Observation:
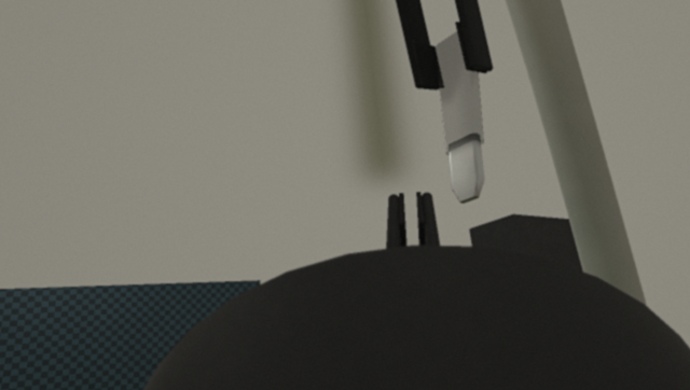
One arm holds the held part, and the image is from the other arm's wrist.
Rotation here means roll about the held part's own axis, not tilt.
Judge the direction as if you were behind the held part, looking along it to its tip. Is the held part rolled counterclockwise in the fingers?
No
